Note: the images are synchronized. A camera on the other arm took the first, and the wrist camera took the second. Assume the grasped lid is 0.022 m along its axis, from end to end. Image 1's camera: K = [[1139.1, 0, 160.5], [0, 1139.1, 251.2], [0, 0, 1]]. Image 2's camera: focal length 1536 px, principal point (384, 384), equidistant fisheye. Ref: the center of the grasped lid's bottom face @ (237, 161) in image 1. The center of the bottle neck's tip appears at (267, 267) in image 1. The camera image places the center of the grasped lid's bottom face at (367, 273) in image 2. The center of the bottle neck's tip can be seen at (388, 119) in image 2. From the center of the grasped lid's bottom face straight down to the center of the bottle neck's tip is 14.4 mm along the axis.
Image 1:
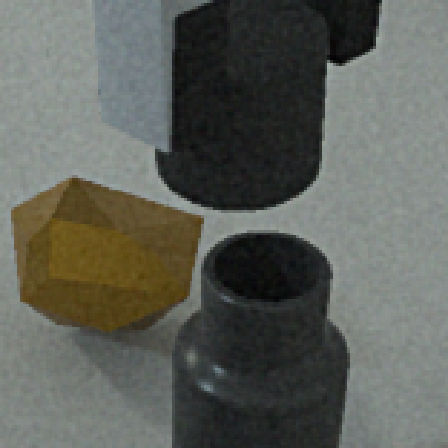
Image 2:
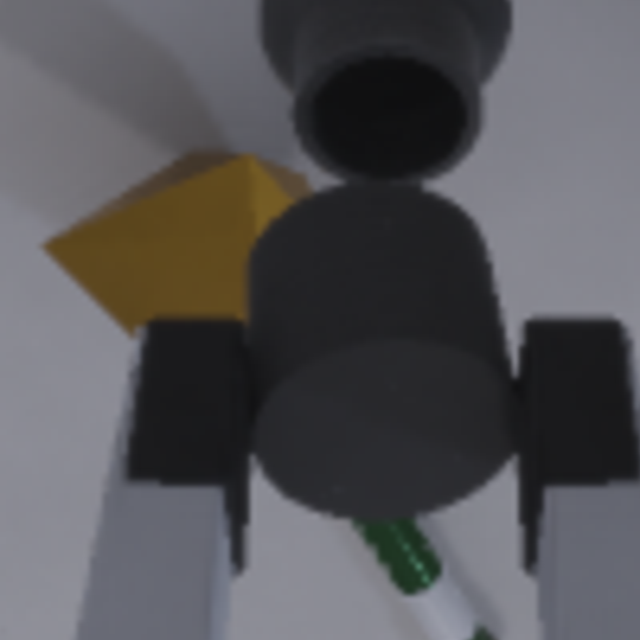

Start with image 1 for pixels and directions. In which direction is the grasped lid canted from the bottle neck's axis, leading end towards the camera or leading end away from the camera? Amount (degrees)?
away, 4 degrees
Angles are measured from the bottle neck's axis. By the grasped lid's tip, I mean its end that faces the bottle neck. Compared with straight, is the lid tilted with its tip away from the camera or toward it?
It's tilted with its tip away from the camera.
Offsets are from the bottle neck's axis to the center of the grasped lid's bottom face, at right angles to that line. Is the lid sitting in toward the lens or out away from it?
out
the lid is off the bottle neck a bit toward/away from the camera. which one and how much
away, 7.2 mm
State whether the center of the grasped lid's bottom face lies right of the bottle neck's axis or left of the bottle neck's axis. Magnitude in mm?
left, 5.4 mm
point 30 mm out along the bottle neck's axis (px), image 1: (279, 96)
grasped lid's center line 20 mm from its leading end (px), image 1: (238, 46)
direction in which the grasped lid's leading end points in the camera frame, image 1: [0.04, 0.76, 0.65]
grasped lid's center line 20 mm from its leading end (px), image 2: (386, 418)
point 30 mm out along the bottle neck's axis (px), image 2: (395, 322)
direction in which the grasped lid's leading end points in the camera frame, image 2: [-0.09, -0.72, 0.68]
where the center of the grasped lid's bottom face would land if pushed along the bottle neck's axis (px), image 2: (366, 182)
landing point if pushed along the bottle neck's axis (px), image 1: (234, 237)
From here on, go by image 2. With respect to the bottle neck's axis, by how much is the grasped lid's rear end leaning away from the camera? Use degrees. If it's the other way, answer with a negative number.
-1
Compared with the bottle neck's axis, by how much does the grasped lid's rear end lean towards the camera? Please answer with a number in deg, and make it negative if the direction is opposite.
1
